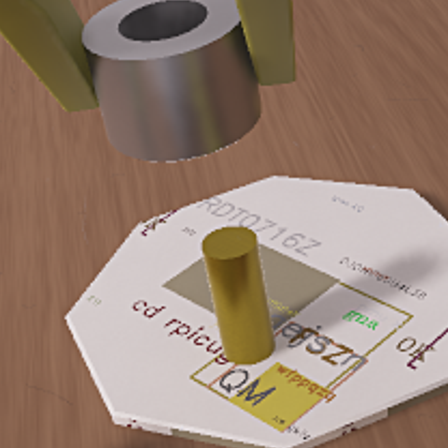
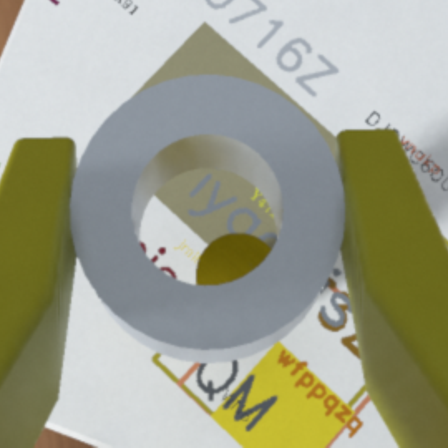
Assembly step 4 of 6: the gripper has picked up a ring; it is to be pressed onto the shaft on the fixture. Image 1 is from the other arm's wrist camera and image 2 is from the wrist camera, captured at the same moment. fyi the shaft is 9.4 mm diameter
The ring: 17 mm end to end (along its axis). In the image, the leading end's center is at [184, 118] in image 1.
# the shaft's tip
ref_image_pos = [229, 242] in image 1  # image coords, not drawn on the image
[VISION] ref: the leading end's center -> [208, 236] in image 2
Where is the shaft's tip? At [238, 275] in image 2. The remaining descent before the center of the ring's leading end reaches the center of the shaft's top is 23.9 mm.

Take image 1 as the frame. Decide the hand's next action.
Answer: Swing the ring's rear end 2.1° away from the camera, pivoting on its leading end. Shift the ring 3.1 mm right. Then guide it straight on.
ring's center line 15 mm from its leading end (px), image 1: [165, 33]
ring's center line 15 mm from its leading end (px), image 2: [207, 213]
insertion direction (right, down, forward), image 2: [0.01, 0.33, 0.94]
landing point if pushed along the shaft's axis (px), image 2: [209, 273]
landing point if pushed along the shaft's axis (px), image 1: [210, 243]
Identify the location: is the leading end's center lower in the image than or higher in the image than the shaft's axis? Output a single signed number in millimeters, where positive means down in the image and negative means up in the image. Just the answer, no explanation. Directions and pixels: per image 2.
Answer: -0.1
